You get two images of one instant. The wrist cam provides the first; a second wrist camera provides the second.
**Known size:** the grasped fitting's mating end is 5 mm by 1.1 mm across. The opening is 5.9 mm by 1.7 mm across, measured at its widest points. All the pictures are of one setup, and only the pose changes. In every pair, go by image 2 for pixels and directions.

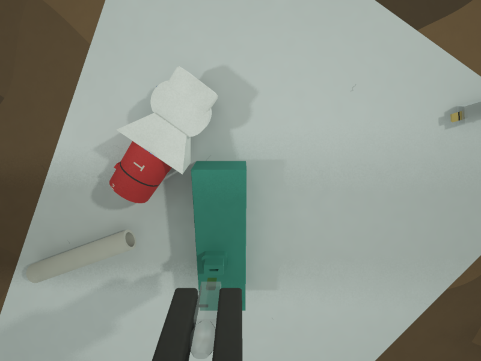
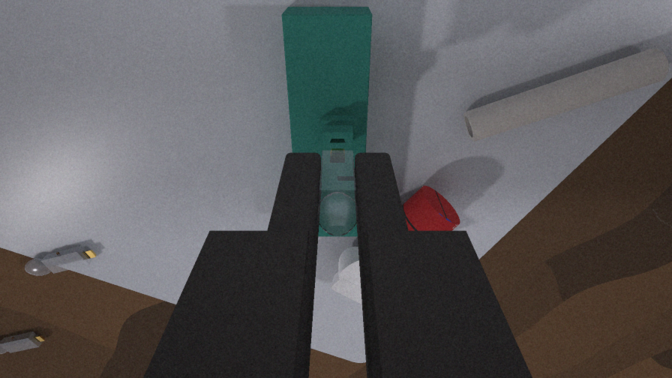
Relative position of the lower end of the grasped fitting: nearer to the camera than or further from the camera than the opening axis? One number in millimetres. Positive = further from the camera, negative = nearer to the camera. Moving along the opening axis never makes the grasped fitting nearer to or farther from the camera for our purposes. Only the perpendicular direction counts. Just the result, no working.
0.0
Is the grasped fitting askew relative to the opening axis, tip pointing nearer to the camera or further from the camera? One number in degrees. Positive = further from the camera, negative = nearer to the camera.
0
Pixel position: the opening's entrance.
(337, 140)
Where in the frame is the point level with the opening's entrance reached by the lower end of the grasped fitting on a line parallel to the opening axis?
(337, 140)
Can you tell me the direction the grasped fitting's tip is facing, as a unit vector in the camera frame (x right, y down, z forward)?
[0.00, -0.55, 0.84]

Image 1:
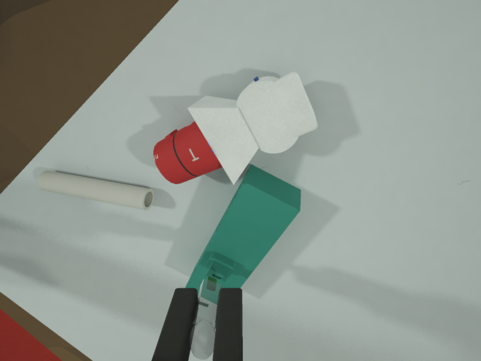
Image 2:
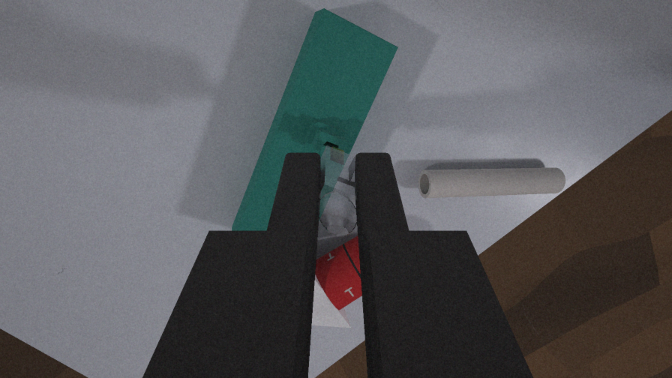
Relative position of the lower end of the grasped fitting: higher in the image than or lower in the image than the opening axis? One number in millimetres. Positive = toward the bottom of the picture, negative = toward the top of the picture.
0.9
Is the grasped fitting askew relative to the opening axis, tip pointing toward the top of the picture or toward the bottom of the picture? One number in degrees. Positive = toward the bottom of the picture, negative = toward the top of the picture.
-11
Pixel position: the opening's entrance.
(331, 145)
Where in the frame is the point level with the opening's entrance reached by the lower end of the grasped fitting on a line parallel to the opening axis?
(336, 147)
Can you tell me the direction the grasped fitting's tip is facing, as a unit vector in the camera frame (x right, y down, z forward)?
[0.00, -0.55, 0.84]

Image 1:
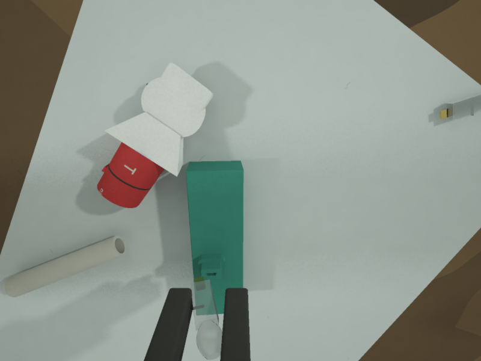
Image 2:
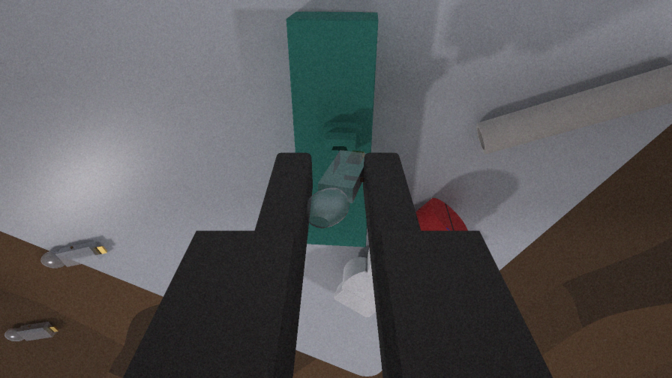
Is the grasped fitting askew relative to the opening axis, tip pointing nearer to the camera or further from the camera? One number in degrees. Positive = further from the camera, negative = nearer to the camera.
1
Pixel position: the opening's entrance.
(339, 148)
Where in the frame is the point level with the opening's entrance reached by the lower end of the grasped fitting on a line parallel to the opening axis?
(358, 149)
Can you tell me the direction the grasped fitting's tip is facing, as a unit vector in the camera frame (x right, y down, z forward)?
[0.27, -0.48, 0.84]

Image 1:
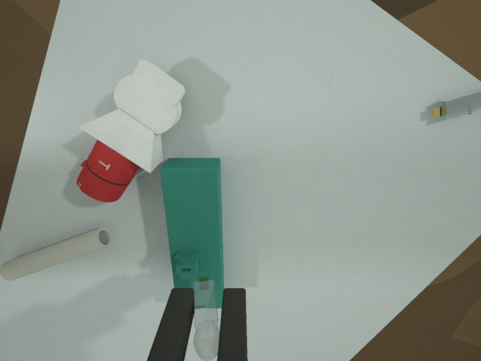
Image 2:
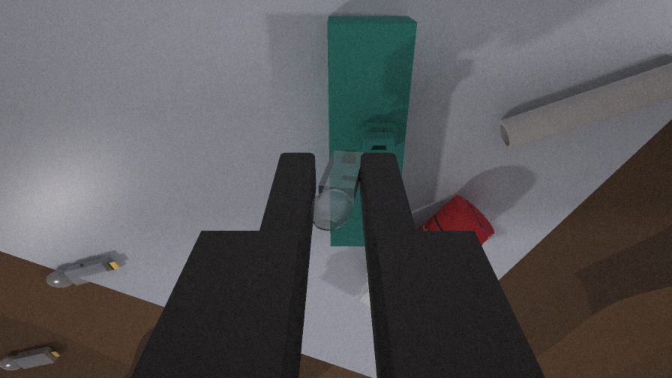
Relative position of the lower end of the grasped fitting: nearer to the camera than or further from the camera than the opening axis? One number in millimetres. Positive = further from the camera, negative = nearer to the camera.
-2.7
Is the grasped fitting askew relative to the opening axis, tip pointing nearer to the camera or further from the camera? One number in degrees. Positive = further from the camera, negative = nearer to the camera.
2
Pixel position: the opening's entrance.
(379, 147)
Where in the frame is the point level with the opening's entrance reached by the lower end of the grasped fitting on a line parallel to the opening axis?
(350, 145)
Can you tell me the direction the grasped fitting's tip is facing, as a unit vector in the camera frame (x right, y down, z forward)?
[0.17, -0.50, 0.85]
